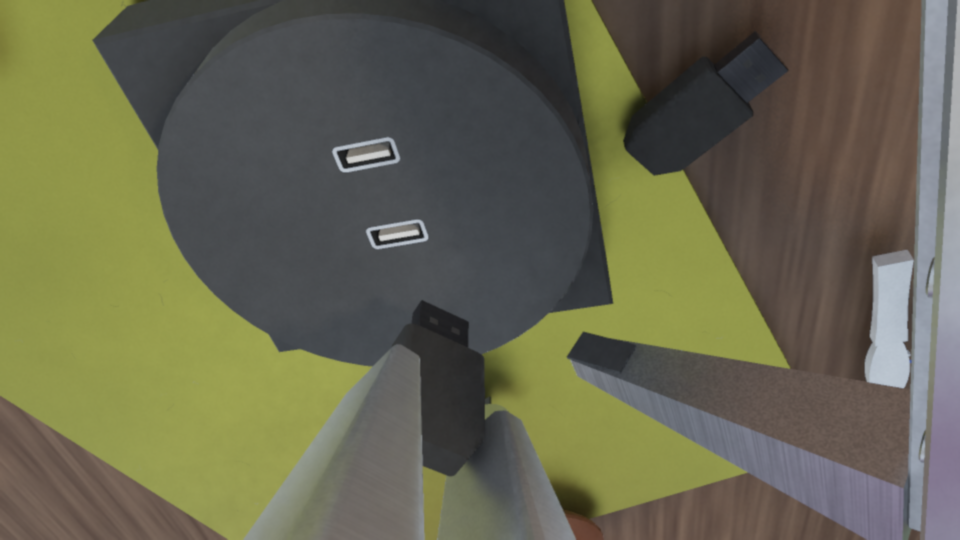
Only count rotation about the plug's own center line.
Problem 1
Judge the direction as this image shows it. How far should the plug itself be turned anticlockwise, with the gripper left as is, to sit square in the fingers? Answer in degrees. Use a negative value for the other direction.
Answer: -10
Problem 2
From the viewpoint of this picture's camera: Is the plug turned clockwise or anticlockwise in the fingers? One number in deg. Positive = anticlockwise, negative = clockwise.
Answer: 10
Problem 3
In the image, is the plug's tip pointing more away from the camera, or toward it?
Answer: away
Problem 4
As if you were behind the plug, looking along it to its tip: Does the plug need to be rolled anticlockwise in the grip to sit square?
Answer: no
